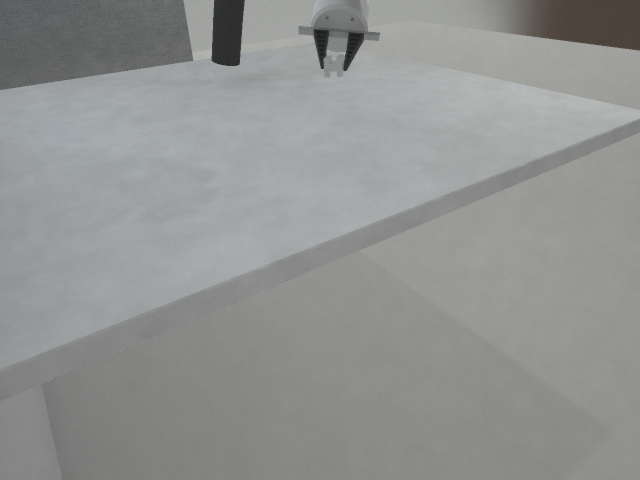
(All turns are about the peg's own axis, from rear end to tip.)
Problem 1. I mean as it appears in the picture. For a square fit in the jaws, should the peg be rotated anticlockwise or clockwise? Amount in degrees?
clockwise, 8 degrees
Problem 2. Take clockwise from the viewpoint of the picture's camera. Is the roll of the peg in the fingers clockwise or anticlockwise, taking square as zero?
anticlockwise
